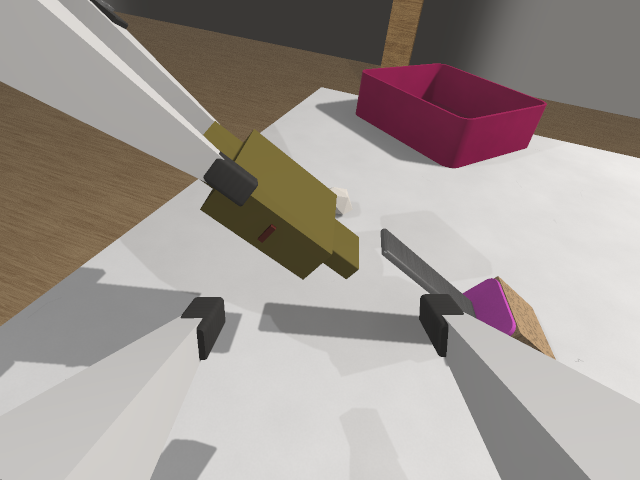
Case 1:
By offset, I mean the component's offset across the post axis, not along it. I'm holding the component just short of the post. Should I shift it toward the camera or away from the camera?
I should shift it away from the camera.
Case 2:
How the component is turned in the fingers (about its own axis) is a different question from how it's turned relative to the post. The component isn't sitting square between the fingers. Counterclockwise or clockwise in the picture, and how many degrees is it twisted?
Clockwise, 20°
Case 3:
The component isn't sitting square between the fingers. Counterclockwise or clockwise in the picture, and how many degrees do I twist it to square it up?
Counterclockwise, 20°
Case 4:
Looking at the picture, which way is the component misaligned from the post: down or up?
Down
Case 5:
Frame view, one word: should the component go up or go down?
up
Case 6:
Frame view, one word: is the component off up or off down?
down
